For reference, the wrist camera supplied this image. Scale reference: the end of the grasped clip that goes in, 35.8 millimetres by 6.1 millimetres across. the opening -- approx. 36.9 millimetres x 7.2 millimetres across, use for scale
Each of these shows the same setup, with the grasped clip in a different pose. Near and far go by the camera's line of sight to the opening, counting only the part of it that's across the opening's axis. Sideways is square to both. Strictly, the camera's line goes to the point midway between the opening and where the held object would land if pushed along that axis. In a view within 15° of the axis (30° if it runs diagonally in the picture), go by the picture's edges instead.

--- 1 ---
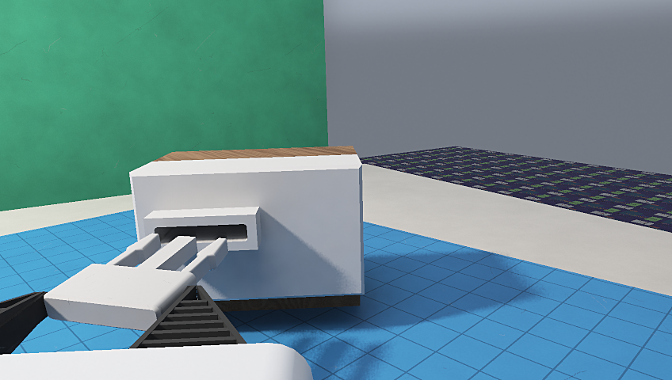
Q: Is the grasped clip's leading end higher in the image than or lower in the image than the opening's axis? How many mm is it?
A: 0 mm
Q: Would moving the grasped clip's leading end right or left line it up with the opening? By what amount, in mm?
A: 2 mm right
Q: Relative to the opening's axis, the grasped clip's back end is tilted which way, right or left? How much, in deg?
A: 16.0 degrees left

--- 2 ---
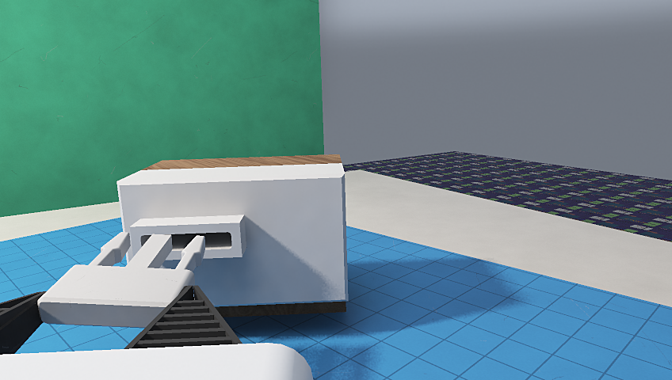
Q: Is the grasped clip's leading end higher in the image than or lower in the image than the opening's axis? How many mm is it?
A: 4 mm higher
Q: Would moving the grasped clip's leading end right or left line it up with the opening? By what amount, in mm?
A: 5 mm right
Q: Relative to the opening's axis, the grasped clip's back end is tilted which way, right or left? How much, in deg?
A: 1.4 degrees left

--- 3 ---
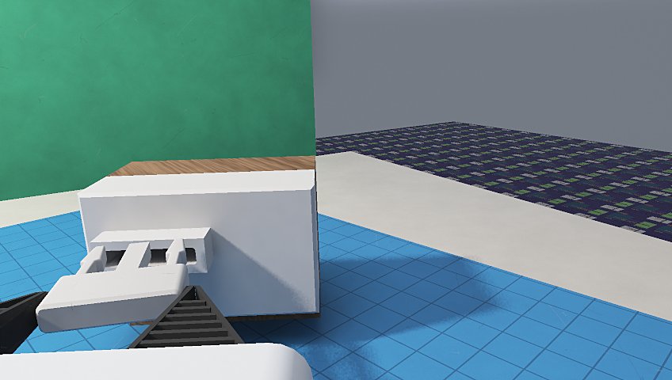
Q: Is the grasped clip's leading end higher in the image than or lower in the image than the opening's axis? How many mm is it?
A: 6 mm higher
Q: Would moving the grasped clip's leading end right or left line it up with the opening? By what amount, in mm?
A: 1 mm right
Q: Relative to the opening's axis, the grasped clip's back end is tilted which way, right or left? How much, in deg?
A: 10.1 degrees right

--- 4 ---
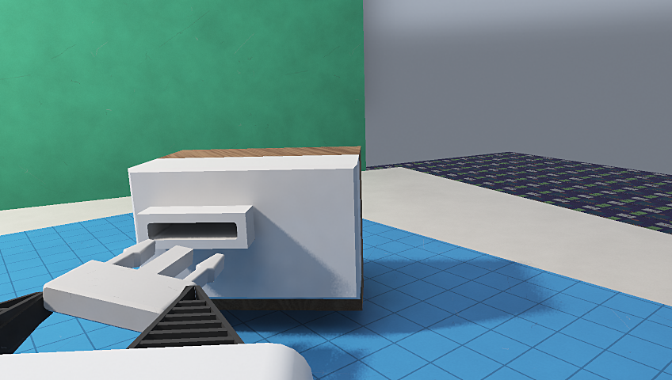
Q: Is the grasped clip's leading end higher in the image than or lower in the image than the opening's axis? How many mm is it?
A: 6 mm lower
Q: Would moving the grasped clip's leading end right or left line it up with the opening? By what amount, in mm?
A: 0 mm
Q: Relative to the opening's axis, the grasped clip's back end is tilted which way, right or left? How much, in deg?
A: 6.7 degrees left

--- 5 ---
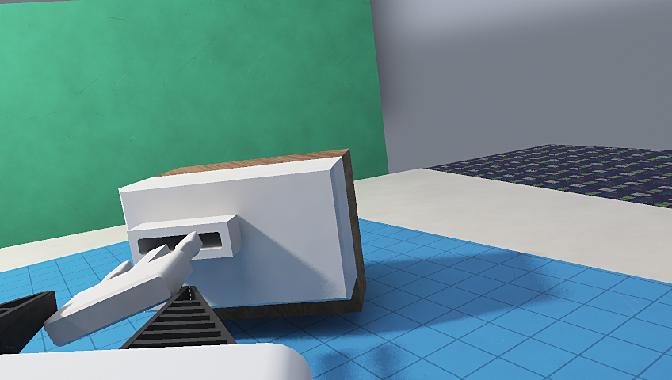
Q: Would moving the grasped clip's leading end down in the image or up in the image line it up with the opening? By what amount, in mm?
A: 0 mm
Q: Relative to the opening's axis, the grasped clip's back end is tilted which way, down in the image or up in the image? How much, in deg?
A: 5.8 degrees down

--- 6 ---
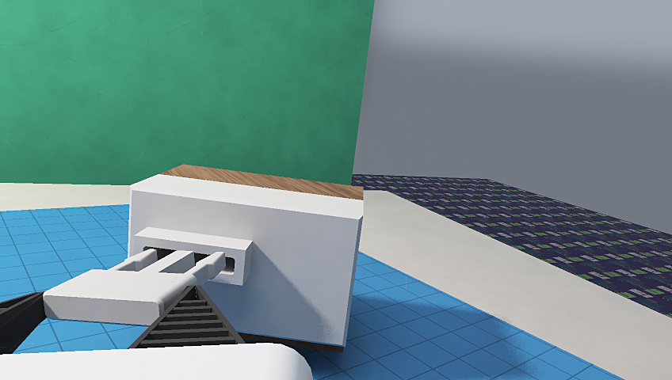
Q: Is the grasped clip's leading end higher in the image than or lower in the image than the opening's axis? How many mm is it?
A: 2 mm higher
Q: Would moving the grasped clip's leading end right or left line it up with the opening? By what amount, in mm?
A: 1 mm left
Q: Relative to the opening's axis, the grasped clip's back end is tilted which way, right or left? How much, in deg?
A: 8.9 degrees left

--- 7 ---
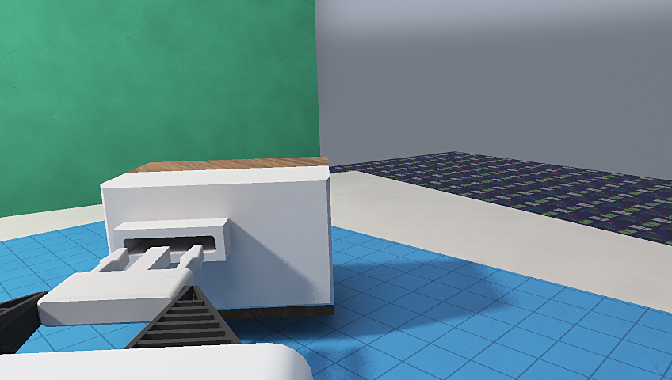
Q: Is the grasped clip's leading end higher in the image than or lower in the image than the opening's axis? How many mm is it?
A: 0 mm
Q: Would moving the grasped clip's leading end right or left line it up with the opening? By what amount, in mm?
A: 0 mm
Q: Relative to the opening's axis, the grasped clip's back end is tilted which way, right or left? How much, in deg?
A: 0.0 degrees
